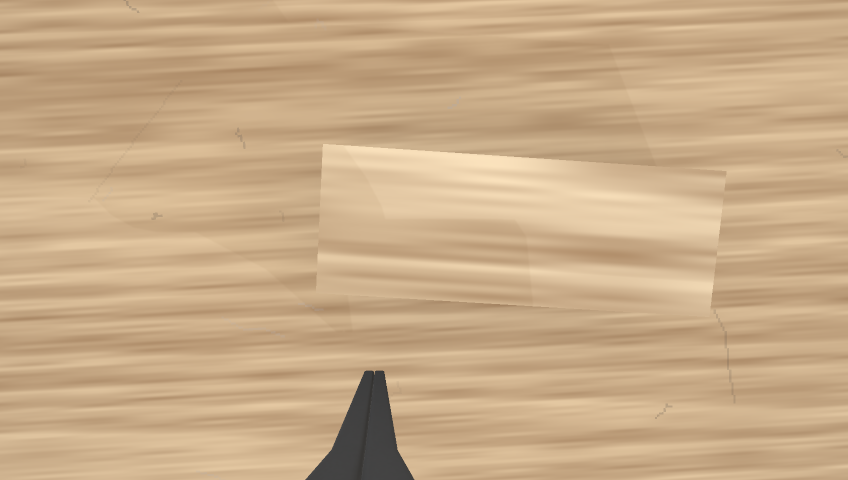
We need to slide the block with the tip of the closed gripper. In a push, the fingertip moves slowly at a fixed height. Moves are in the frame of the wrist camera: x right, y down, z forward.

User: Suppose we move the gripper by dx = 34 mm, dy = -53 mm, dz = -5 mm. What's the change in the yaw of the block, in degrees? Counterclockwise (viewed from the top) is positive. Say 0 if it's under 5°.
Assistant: -32

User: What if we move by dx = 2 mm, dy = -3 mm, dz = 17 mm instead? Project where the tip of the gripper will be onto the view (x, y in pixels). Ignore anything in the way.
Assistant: [387, 366]
